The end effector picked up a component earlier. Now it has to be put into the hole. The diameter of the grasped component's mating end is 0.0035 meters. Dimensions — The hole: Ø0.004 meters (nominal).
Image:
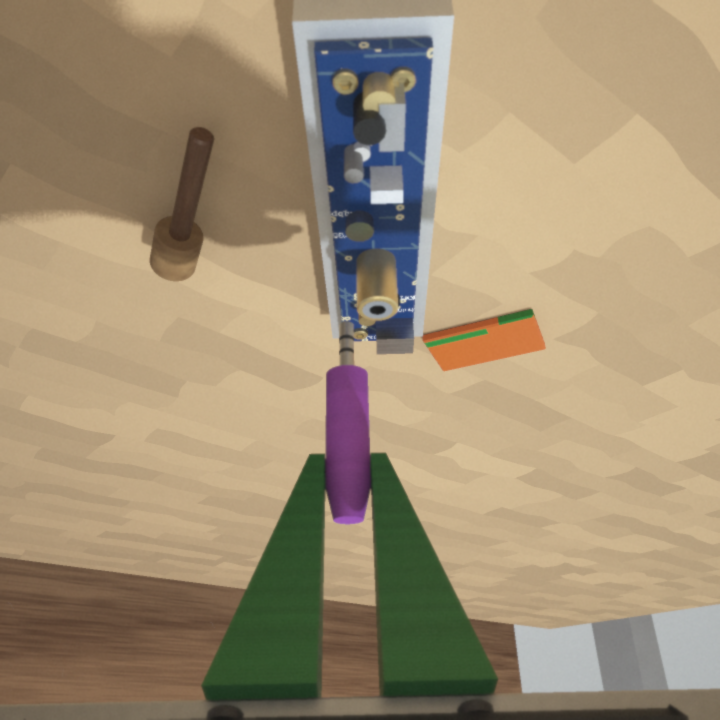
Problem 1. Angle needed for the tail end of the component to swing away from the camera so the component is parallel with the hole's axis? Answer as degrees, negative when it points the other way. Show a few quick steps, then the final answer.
If it were straight, the component would be seen about 56° from end-on
It's seen about 58° from end-on
Its tail end leans 58 - 56 = 2° away from the camera, so its leading end points toward the camera
Final answer: -2
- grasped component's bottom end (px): (346, 323)
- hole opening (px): (377, 309)
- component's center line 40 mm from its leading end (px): (348, 483)
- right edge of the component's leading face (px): (351, 323)
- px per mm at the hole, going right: 4.1
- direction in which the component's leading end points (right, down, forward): [-0.02, -0.88, 0.48]
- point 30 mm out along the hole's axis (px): (381, 422)
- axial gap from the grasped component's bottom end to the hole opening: 2.7 mm
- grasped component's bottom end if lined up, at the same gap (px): (377, 319)
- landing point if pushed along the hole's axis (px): (346, 314)
